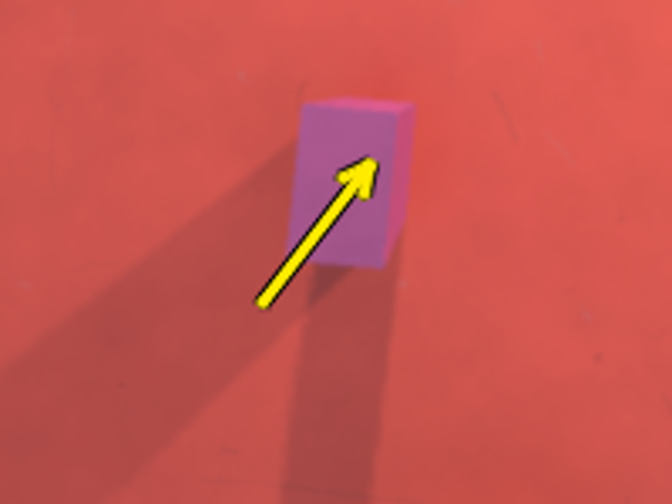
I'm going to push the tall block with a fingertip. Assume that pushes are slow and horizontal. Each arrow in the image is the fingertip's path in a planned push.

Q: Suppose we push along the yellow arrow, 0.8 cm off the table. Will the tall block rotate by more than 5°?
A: No
